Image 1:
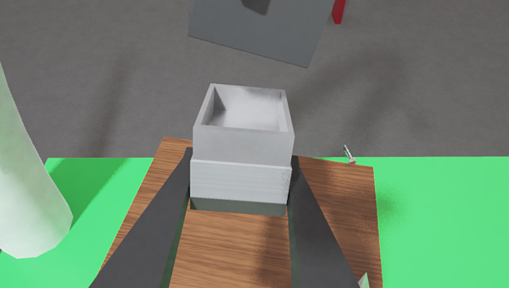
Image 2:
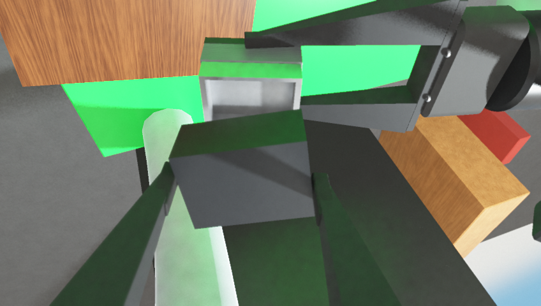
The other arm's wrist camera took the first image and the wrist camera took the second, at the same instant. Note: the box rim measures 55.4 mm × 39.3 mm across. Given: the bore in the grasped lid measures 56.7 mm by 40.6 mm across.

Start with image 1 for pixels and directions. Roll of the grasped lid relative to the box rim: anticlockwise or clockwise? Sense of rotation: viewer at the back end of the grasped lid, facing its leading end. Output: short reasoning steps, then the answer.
Across its leading end, its midline runs from [188, 18] to [288, 46]
Matched to the box rim, that would run from [189, 16] to [289, 48]
So it's rolled about 10° anticlockwise
So: anticlockwise

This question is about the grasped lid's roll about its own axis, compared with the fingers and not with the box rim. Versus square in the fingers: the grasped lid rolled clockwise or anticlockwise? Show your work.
Across its leading end, its midline runs from [188, 18] to [288, 46]
Square in the fingers, that would run from [189, 16] to [289, 49]
So it's rolled about 14° anticlockwise
So: anticlockwise

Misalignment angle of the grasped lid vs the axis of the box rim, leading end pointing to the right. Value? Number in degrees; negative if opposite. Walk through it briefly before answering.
Leading end at [240, 33]
10 mm back along its center line: [247, 8]
If it were straight, that would be at [242, 7]
The difference has a component of 5.4 px to the right
At about 2.51 px/mm, that's 5.4 / 2.51 = 2.2 mm
Its back end leans asin(2.2 / 10) = 13° that way, so its leading end points to the left
So: -13

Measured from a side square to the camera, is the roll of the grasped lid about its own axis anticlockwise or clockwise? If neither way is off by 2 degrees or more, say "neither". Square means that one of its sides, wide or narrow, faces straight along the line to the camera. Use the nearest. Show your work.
Across its leading end, its midline runs from [188, 18] to [288, 46]
Square to the camera, that would run from [189, 16] to [289, 48]
So it's rolled about 10° anticlockwise
So: anticlockwise

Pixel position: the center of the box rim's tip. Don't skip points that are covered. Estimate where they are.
[246, 105]

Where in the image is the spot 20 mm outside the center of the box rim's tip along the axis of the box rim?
[249, 62]

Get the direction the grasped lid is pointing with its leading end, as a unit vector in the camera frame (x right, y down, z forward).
[-0.30, 0.84, 0.46]

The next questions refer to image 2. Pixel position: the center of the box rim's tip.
[250, 106]

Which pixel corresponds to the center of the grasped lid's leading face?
[248, 152]

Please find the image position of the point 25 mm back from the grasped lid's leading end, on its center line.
[246, 183]

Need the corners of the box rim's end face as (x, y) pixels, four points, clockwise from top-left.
[198, 76], [302, 78], [296, 132], [205, 130]

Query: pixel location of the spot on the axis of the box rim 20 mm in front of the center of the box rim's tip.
[249, 130]

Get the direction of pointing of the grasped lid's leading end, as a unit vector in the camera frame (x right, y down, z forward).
[0.00, -0.57, 0.82]

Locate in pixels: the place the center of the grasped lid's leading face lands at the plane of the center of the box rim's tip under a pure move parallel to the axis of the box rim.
[251, 112]

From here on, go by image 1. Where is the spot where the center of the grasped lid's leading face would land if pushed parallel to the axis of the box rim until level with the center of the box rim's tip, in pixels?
[235, 105]
